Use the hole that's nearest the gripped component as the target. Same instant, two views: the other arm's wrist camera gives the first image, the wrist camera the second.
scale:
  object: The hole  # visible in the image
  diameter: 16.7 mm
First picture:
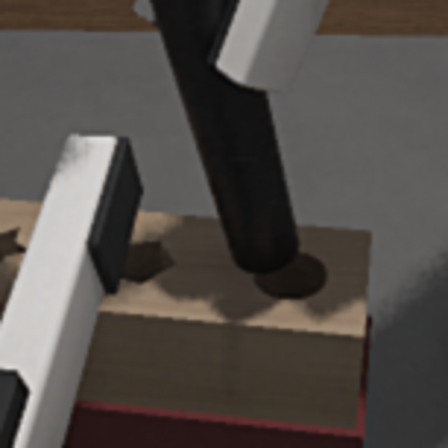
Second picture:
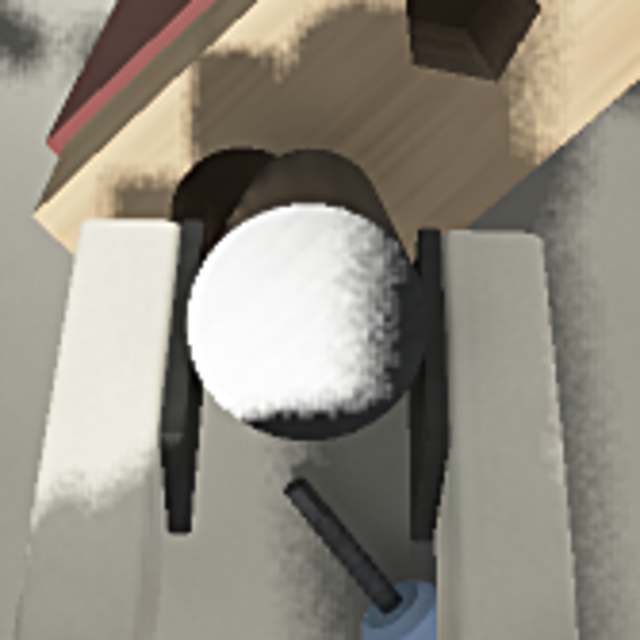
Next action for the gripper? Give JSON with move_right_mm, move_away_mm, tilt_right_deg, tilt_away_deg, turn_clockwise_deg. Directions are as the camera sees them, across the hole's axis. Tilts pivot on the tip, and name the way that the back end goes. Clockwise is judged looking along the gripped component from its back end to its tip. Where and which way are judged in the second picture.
{"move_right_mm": -7.7, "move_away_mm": 0.9, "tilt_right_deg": 2, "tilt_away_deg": 13, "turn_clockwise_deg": 0}
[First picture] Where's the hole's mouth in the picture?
(290, 274)
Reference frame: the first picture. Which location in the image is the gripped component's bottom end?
(265, 247)
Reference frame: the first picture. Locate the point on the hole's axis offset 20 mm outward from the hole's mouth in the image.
(291, 202)
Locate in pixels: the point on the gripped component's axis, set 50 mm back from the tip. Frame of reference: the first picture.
(217, 67)
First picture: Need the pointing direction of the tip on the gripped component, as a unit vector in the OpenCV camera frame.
[0.14, 0.68, 0.72]
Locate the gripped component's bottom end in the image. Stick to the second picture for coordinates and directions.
(311, 218)
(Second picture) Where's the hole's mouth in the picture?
(243, 217)
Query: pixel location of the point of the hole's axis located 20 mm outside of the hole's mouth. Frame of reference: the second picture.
(240, 280)
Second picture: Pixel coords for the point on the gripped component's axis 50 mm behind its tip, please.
(309, 280)
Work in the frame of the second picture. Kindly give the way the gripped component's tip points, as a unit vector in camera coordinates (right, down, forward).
[0.07, -0.19, 0.98]
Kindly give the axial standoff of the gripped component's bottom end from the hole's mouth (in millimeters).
4 mm
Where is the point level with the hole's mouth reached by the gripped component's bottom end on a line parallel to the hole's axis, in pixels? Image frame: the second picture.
(310, 208)
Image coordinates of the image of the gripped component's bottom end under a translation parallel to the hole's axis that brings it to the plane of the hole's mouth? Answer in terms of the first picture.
(265, 259)
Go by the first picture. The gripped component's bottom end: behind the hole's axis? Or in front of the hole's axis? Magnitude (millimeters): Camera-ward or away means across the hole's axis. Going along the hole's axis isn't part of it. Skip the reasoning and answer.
behind, 5 mm
